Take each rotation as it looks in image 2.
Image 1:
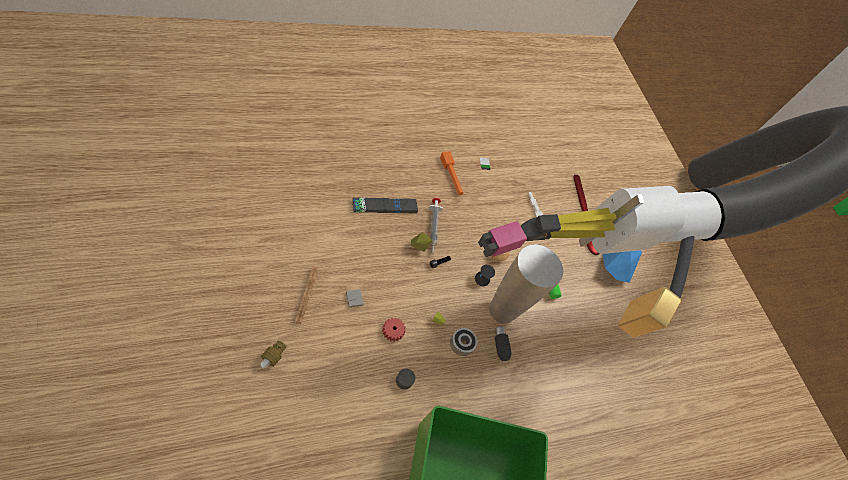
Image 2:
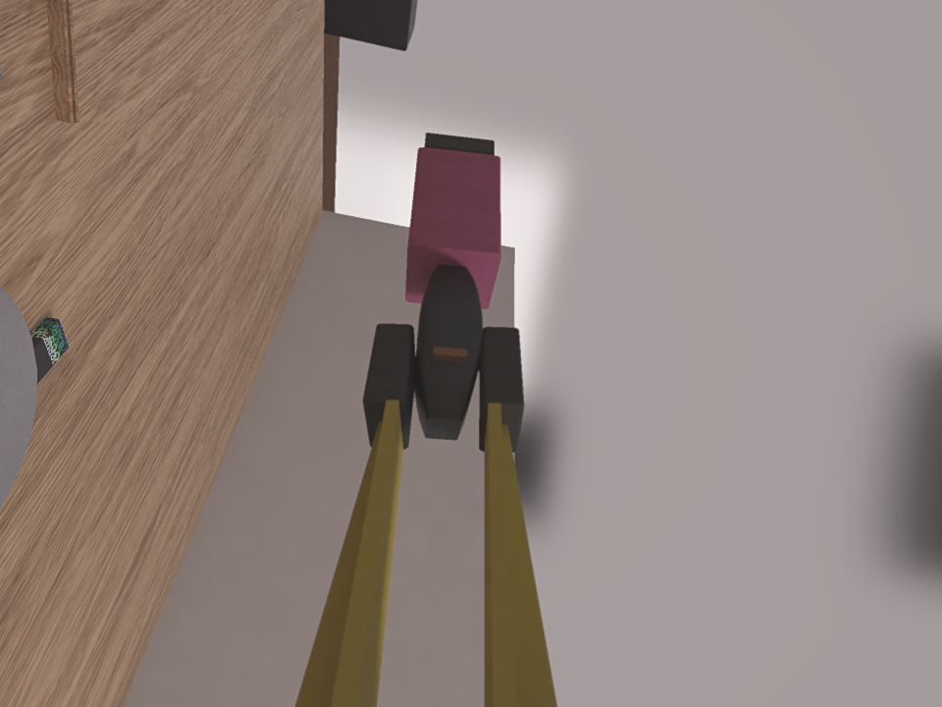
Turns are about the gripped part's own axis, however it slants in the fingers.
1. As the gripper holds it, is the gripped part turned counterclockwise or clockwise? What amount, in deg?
Clockwise, 5°
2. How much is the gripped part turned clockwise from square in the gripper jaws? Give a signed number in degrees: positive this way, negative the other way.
5
